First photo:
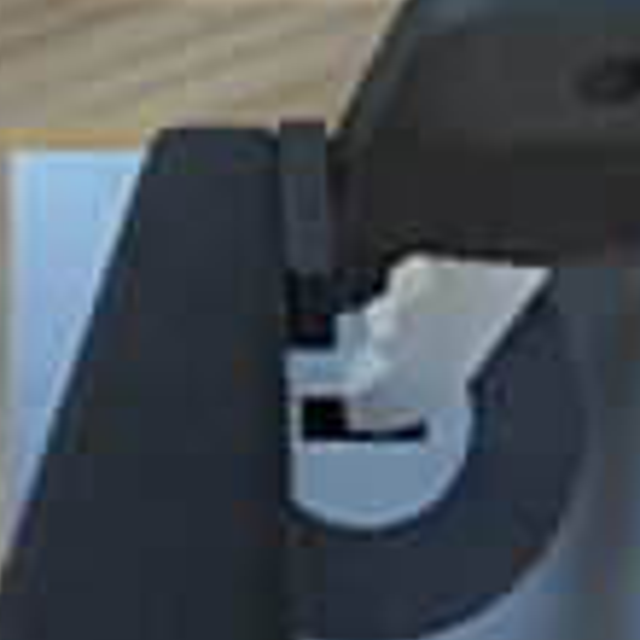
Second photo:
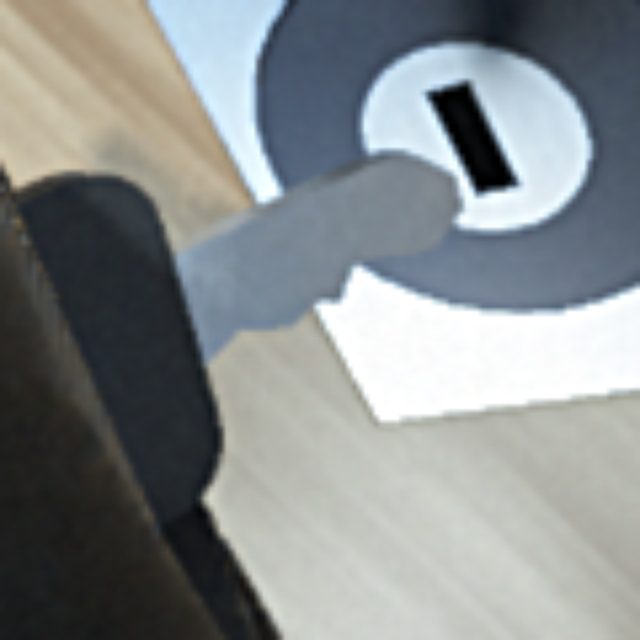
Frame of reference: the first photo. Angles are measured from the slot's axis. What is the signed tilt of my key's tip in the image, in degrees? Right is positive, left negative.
-16°
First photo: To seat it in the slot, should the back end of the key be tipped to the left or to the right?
left
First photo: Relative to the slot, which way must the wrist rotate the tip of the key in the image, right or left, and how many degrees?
Right, 16 degrees
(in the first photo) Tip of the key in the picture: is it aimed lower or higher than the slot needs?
lower
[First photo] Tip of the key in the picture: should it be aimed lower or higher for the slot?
higher
